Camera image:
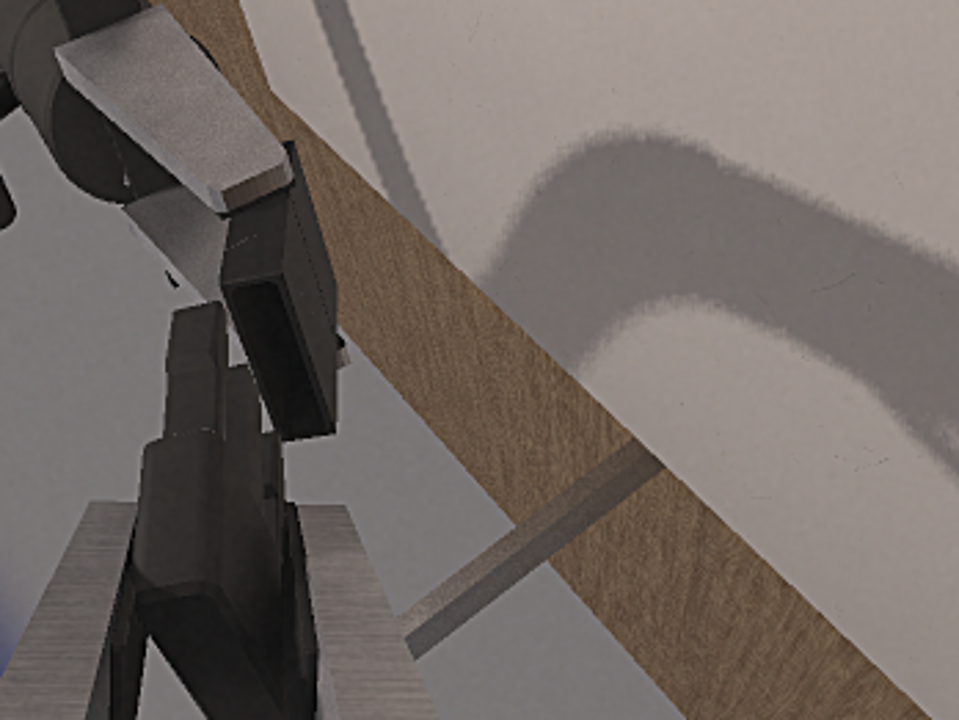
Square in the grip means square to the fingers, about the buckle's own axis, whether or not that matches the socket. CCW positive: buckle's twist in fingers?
+19°
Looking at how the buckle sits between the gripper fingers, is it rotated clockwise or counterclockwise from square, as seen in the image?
Counterclockwise
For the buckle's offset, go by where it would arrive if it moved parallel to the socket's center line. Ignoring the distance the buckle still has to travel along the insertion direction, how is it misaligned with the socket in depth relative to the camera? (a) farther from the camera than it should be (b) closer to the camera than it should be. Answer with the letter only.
b
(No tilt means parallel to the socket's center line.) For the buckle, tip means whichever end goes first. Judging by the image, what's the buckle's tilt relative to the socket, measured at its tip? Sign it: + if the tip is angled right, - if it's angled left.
-5°
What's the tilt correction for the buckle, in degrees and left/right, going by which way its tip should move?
5° right
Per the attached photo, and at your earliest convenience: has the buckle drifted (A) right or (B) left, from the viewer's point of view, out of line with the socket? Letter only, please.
B
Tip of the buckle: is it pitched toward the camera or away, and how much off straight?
Toward, 4°
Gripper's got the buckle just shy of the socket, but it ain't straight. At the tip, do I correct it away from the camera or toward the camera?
Away
